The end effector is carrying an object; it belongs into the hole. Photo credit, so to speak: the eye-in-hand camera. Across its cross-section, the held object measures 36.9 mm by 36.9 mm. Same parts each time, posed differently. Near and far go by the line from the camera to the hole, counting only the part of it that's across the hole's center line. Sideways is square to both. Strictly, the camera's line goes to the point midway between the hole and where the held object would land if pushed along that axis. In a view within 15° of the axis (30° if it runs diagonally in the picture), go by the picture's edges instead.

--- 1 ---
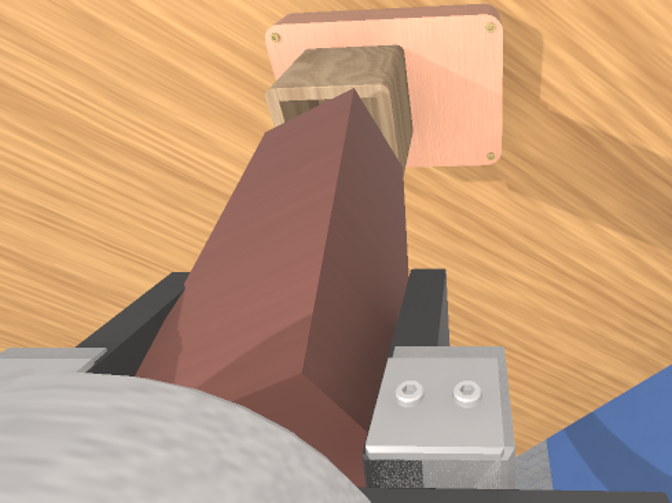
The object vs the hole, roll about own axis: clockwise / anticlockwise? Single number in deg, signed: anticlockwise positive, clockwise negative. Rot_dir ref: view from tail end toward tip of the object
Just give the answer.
21

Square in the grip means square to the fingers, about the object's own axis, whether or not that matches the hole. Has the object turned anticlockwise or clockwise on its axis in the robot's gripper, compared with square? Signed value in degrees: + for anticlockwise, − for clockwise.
22

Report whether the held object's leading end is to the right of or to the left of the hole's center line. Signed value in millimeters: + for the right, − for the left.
1.2

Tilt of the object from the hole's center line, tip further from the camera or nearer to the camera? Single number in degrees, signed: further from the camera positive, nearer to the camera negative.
6

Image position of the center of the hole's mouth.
(337, 142)

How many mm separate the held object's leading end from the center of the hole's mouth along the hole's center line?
9.0 mm

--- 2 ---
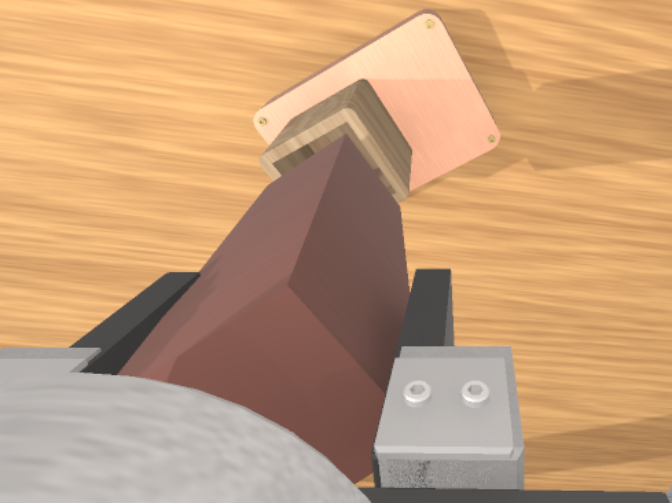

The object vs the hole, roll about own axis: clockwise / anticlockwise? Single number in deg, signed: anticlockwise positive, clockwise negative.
3

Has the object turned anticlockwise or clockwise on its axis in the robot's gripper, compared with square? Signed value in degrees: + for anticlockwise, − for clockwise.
30

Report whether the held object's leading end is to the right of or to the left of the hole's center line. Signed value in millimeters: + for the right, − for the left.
2.7

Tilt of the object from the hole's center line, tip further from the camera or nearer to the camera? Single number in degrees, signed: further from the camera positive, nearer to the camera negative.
11

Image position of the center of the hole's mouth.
(335, 178)

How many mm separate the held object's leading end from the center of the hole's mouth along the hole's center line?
14.8 mm

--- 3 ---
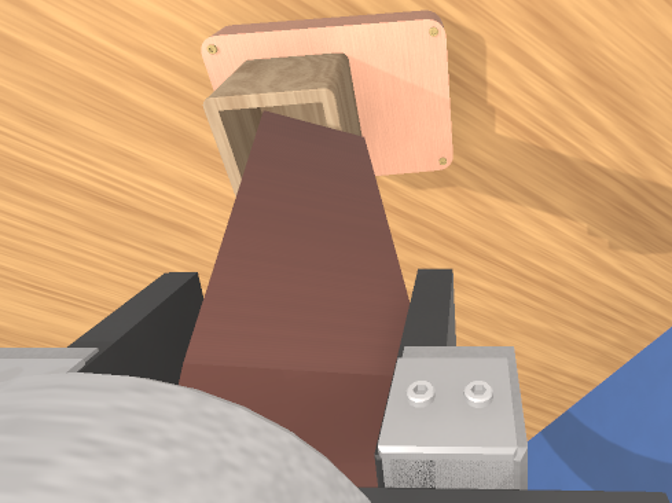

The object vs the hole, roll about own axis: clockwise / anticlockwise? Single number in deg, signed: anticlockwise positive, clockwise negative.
-26

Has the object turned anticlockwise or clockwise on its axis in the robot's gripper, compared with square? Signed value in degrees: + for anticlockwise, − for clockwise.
-25

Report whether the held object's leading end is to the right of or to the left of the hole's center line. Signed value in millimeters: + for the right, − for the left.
9.3

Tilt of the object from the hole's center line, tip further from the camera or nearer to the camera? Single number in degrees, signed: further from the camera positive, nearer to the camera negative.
9

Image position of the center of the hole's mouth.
(283, 151)

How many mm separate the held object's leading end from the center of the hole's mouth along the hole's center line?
5.2 mm

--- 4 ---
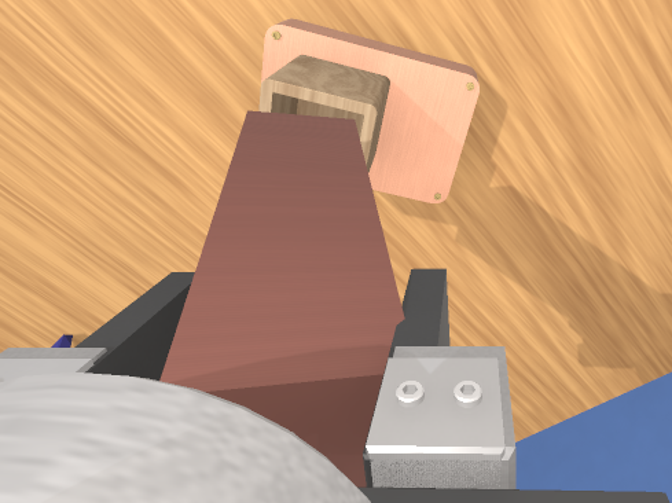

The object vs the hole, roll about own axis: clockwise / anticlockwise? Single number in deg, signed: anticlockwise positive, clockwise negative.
4

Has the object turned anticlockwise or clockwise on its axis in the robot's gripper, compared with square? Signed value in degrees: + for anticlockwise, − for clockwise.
-14

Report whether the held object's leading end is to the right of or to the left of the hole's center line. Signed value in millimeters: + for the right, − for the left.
1.8

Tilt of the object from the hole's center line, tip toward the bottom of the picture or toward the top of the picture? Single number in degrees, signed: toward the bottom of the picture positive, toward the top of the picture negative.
-2

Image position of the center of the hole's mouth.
(313, 144)

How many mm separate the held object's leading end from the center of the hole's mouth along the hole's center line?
22.6 mm

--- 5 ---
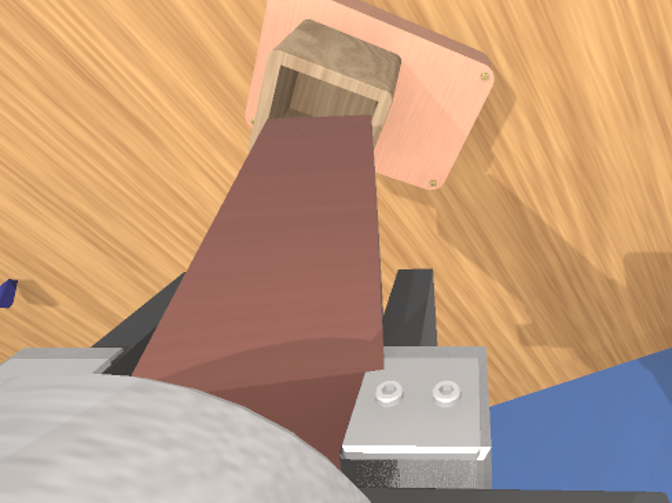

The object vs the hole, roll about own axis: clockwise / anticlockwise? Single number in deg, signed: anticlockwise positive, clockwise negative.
22

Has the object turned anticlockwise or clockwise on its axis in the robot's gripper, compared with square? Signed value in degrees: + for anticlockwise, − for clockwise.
-4

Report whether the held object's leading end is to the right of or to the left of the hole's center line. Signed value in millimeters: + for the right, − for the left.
8.3

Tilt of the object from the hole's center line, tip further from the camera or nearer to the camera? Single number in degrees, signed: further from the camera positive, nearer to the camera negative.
8

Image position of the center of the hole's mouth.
(318, 125)

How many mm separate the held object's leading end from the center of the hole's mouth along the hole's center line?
12.2 mm

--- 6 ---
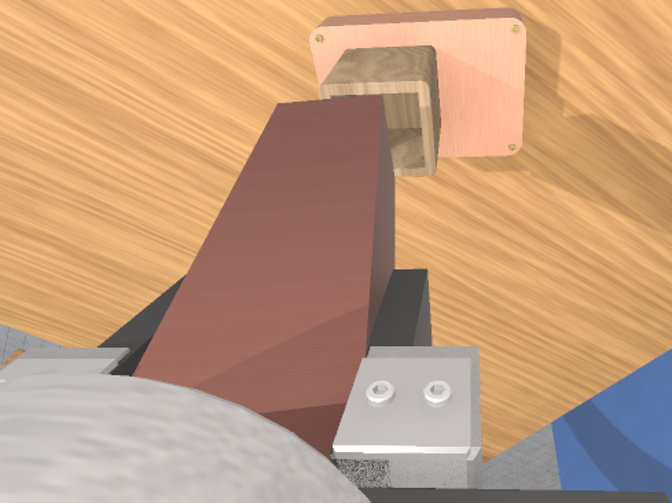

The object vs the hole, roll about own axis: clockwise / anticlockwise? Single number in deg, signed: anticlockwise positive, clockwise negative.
0

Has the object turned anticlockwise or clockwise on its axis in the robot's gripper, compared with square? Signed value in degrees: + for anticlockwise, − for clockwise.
0

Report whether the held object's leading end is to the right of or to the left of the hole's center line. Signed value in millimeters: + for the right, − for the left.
-13.1

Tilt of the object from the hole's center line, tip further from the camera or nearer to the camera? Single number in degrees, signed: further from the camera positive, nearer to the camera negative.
4

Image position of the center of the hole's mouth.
(380, 133)

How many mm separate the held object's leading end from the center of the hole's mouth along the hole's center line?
29.7 mm

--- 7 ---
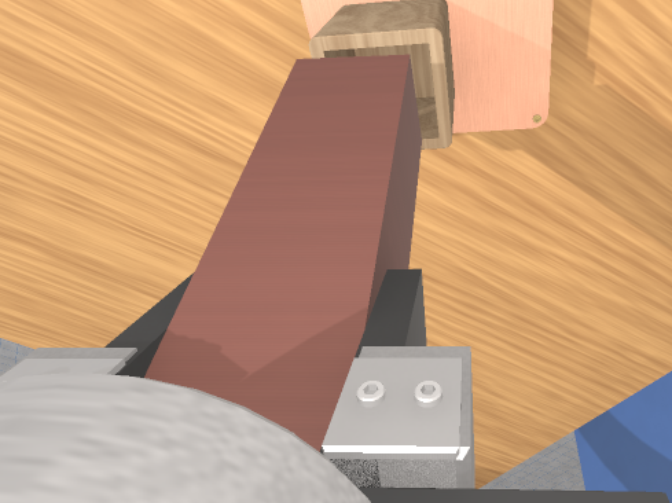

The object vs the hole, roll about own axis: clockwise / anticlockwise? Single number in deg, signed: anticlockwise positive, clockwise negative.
-2

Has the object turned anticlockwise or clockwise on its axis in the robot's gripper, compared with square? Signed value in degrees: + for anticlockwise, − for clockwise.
0

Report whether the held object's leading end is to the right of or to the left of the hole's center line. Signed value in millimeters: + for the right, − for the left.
-5.8

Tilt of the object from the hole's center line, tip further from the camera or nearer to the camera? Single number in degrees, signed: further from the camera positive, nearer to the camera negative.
-11

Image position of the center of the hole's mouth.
(384, 96)

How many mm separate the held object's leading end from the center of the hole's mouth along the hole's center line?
10.7 mm

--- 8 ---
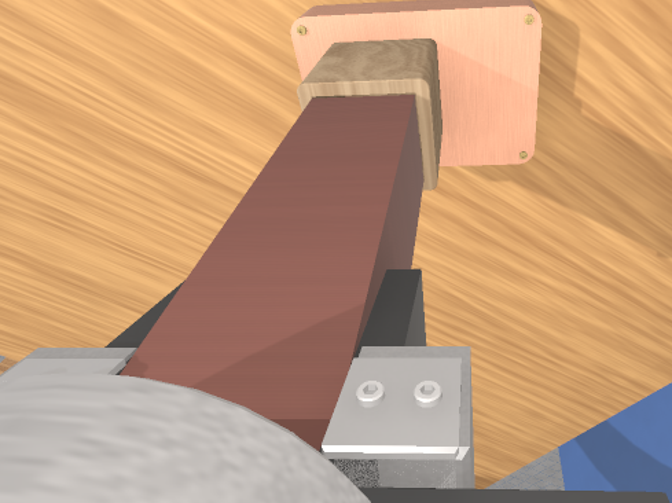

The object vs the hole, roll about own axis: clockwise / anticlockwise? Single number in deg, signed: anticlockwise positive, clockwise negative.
0

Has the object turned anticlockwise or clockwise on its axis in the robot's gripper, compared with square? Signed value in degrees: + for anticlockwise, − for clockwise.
0

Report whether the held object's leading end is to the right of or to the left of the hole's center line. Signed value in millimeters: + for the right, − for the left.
0.0

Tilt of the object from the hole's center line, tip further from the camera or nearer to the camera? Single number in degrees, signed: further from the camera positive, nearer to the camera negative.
0

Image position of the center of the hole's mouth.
(371, 141)

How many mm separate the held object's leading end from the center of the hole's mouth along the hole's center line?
0.8 mm
